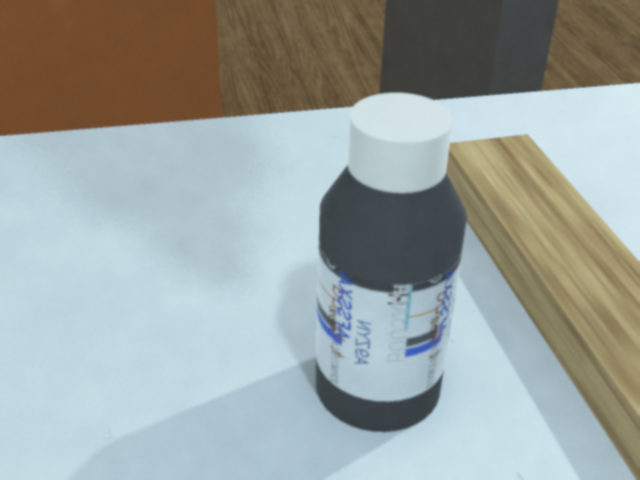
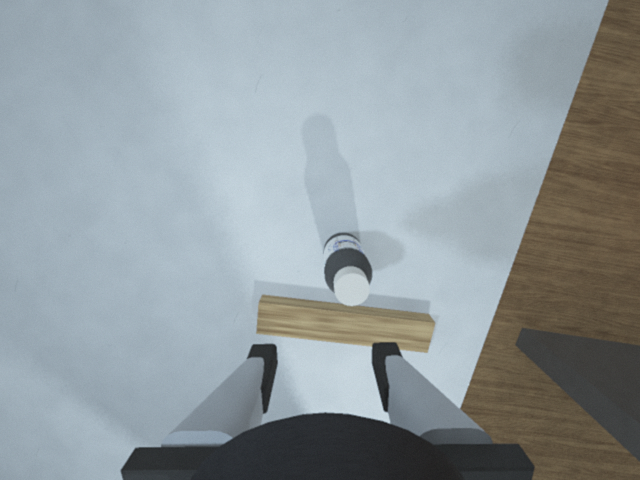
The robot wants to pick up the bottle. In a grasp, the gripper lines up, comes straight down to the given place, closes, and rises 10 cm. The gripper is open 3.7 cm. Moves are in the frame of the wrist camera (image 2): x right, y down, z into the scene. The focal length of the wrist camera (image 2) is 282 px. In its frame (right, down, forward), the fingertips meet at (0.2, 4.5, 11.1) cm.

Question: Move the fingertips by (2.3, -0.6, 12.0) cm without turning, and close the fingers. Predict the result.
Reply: It's held firmly, and lifts cleanly.

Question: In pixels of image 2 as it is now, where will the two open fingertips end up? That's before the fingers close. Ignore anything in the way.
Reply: (327, 287) and (372, 287)

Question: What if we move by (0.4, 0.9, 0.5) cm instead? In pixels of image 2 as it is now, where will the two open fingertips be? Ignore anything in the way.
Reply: (288, 370) and (378, 369)

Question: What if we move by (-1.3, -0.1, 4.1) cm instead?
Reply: (264, 321) and (332, 321)
